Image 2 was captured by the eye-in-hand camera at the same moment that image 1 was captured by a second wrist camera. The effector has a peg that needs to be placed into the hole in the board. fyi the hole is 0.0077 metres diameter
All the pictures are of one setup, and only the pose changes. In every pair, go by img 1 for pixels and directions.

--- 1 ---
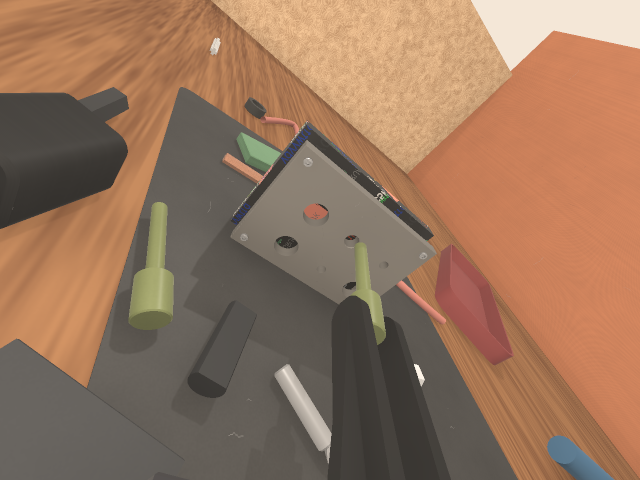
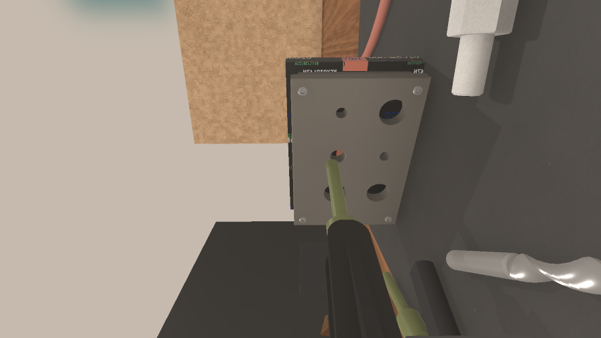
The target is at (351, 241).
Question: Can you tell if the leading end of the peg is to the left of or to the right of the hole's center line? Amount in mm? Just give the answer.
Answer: Right, 3.8 mm

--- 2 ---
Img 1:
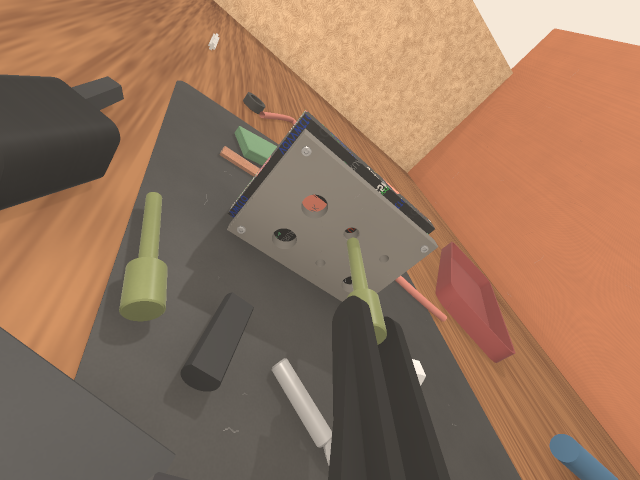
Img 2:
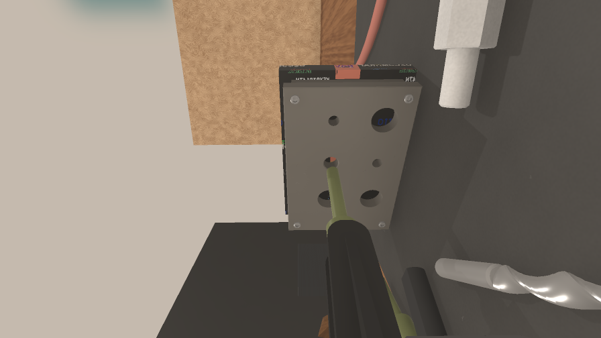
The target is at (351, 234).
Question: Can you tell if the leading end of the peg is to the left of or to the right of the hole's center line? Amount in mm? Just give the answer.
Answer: 0.0 mm

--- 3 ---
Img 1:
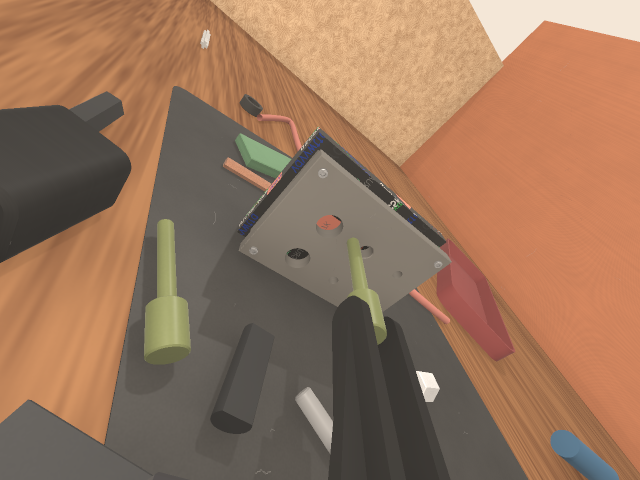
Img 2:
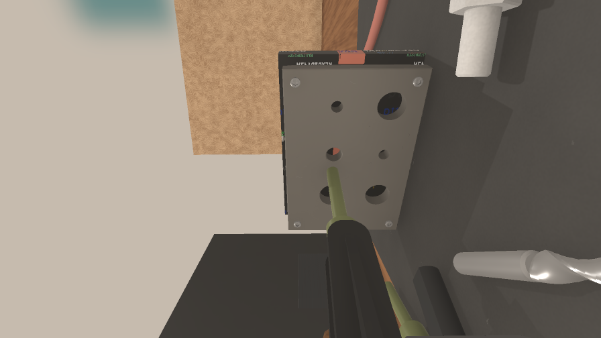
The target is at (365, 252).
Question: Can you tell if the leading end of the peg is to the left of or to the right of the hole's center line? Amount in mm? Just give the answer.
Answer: Left, 5.1 mm

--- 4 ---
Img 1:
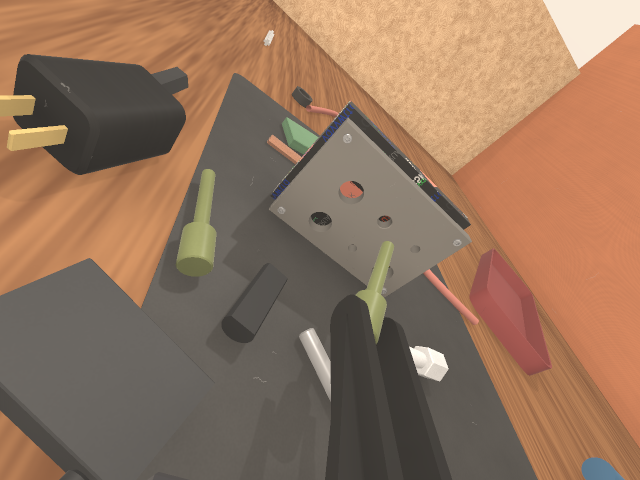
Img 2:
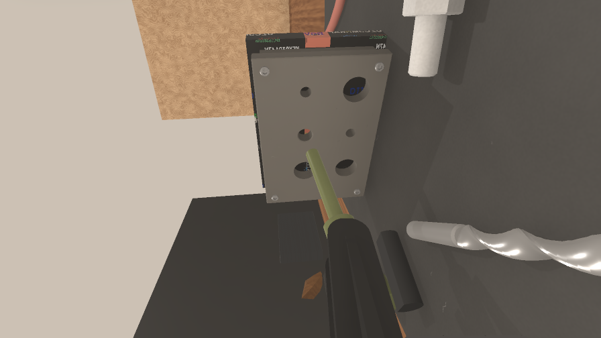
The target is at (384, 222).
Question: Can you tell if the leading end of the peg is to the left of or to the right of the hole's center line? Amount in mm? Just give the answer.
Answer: Right, 0.6 mm
